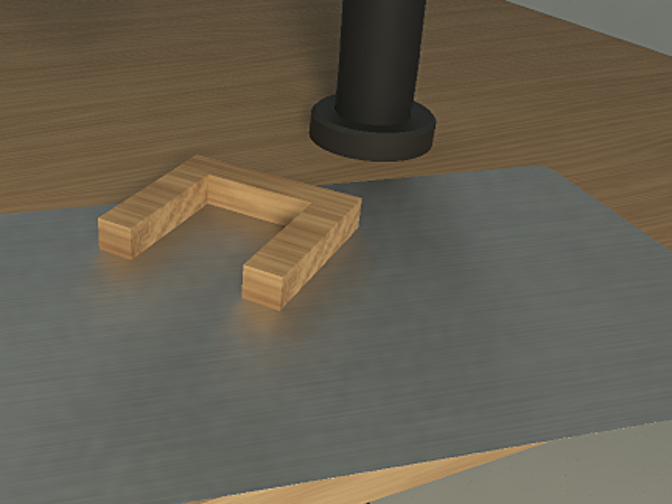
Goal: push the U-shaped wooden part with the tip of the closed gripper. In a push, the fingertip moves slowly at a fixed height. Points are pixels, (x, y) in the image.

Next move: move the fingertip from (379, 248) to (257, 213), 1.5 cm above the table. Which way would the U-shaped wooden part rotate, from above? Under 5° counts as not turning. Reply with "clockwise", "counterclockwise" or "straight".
straight
